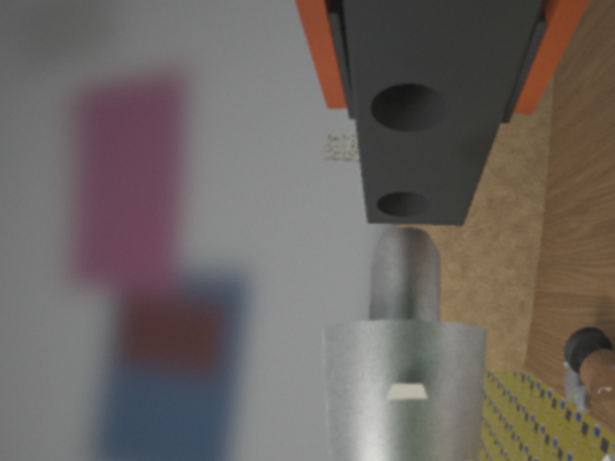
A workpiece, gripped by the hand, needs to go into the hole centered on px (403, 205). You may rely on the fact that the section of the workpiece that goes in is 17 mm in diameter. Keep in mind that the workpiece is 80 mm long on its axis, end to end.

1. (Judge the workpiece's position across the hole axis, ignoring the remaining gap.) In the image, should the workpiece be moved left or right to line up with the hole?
Left

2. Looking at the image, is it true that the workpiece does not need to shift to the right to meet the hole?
Yes

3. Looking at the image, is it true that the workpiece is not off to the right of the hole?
No

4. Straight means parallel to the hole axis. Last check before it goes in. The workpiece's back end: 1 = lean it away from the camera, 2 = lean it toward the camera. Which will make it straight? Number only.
2

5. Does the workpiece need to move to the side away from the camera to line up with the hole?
Yes

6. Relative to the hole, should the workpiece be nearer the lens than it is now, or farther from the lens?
Farther
